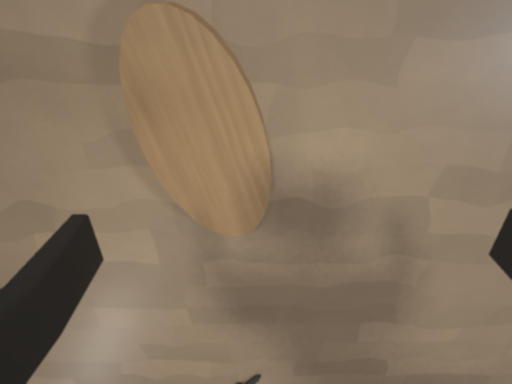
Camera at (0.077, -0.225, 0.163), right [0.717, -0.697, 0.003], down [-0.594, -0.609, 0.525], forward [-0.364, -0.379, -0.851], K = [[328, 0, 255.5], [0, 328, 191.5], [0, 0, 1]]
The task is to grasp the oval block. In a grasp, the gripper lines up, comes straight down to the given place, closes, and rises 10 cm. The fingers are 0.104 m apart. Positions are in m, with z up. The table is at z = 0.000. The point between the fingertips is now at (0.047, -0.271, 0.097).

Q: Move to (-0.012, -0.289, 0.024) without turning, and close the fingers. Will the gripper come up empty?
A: Yes.
